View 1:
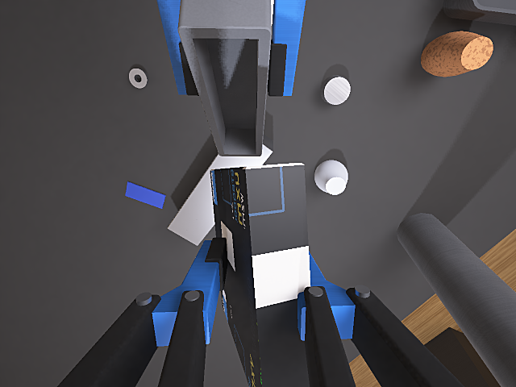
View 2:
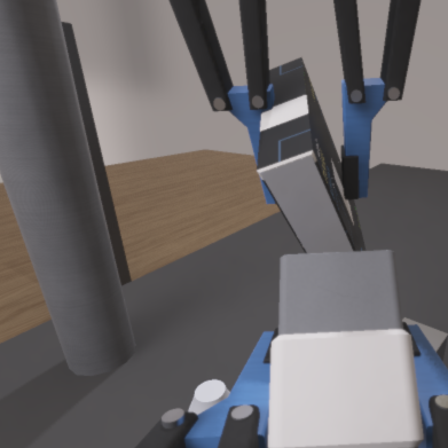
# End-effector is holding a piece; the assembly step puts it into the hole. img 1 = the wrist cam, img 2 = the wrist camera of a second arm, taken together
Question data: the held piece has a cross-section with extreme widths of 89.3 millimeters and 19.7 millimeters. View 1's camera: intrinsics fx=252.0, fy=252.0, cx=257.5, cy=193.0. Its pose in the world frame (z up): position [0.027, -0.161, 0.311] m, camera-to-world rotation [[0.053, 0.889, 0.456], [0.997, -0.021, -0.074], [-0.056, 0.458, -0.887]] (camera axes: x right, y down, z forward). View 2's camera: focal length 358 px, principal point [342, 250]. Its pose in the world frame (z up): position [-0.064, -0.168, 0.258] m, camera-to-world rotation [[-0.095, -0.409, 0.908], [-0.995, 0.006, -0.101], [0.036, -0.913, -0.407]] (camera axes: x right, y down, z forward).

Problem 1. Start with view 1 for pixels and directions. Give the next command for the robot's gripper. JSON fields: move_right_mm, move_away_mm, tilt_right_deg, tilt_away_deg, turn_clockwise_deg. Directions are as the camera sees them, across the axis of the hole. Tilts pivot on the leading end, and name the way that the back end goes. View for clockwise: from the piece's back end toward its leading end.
{"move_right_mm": -3.4, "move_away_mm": -4.3, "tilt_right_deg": -6, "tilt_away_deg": -20, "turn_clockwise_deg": -16}
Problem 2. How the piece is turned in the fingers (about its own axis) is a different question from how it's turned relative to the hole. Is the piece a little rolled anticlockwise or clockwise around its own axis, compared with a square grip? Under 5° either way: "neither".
Clockwise
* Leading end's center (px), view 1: [241, 167]
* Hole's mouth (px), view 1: [235, 117]
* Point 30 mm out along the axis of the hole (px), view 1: [234, 175]
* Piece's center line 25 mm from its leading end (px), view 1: [245, 218]
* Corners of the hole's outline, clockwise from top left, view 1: [192, 38], [258, 39], [255, 154], [224, 154]
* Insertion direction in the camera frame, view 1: [0.00, -0.97, 0.25]
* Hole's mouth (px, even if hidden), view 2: [339, 305]
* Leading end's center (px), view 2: [329, 250]
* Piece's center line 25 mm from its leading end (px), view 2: [324, 212]
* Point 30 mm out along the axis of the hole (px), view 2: [336, 233]
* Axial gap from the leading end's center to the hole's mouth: 24 mm
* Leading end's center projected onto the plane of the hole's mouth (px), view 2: [331, 308]
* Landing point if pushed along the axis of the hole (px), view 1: [242, 121]
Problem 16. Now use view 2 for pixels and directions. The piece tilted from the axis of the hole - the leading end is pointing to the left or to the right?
Right
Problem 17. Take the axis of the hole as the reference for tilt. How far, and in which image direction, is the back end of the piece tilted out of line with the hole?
4° to the left
